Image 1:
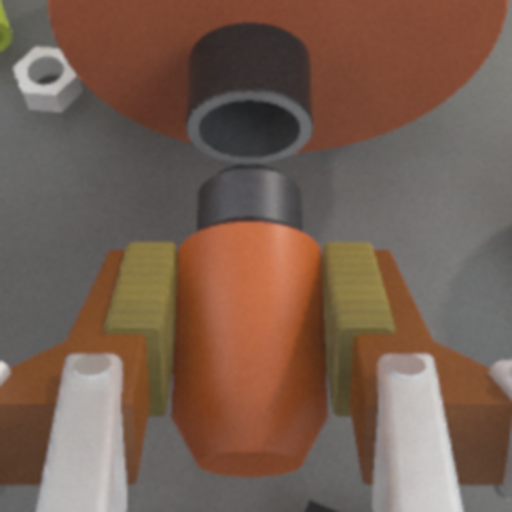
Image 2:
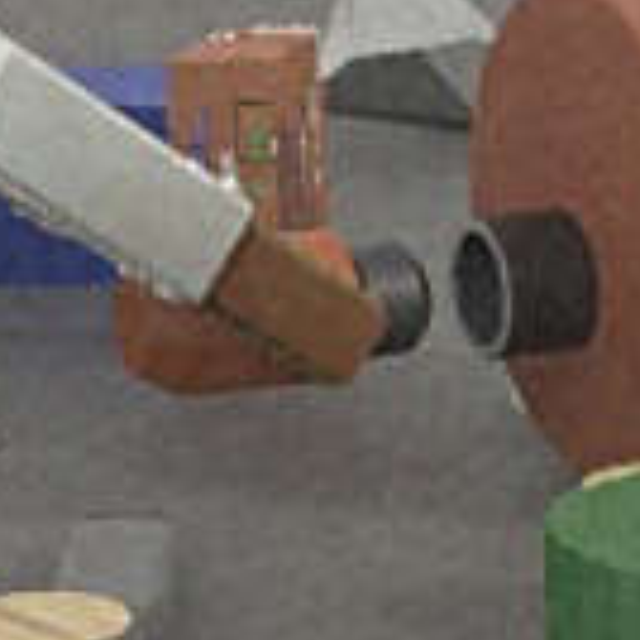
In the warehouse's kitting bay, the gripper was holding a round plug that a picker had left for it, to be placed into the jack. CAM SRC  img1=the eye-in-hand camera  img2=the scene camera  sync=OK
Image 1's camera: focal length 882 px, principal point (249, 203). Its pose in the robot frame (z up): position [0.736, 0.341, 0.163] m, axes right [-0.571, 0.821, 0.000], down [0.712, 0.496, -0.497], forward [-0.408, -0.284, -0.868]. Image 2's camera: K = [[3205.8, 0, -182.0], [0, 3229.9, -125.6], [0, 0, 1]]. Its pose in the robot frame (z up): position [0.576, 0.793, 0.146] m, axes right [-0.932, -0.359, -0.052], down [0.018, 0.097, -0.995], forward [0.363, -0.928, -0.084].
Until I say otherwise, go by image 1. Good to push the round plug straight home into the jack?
Yes. It's lined up and straight, so guide it straight in.

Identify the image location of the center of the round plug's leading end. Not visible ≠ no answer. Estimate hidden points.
(249, 183)

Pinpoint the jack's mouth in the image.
(249, 130)

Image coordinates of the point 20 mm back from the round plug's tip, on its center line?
(249, 290)

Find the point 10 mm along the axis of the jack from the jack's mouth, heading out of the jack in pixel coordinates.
(249, 178)

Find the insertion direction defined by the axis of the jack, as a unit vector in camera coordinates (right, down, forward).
[0.00, -0.87, 0.50]

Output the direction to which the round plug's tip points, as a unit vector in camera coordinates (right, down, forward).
[0.00, -0.87, 0.50]

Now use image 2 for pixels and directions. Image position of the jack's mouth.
(479, 288)

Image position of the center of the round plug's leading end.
(415, 295)

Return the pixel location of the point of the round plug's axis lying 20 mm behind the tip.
(296, 308)

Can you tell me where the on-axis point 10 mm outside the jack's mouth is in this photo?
(420, 295)

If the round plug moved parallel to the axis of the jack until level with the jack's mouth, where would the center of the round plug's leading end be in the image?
(479, 288)

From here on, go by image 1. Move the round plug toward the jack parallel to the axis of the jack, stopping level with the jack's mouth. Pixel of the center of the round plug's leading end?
(249, 130)
